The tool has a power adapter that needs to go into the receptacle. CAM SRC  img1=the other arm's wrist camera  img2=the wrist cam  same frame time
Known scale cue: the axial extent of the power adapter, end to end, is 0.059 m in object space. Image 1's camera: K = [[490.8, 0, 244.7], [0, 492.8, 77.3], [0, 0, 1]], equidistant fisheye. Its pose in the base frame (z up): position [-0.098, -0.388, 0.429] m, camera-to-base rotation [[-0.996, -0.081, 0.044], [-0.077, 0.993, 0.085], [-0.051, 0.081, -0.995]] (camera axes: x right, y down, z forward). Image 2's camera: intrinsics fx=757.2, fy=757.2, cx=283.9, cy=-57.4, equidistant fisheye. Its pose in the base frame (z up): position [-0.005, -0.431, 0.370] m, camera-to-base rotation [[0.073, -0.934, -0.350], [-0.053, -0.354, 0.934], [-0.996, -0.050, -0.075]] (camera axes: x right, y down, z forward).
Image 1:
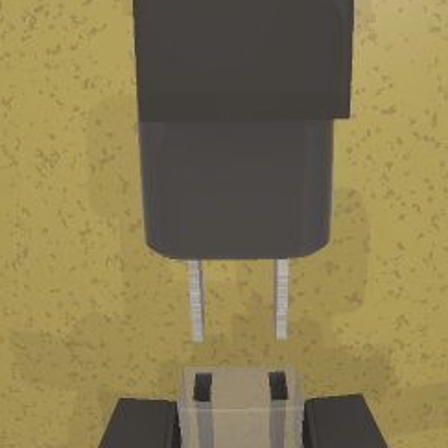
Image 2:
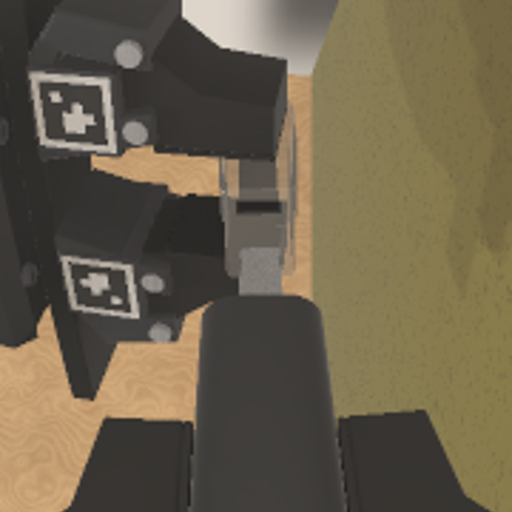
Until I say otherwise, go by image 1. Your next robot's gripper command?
It's lined up and straight, so guide it straight in.
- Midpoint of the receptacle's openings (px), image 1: (240, 386)
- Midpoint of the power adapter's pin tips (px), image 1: (239, 331)
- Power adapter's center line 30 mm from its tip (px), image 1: (236, 149)
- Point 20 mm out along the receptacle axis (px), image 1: (238, 289)
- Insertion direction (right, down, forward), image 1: [0.01, 1.00, 0.10]
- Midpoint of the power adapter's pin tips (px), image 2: (260, 279)
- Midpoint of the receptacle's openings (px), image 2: (259, 235)
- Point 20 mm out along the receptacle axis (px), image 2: (261, 312)
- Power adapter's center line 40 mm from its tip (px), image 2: (267, 478)
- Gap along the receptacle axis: 12.0 mm
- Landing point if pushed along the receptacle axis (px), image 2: (259, 235)
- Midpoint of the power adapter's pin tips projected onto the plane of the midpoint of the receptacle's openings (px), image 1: (240, 386)
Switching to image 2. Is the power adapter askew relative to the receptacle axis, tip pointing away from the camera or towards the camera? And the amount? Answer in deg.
0 degrees
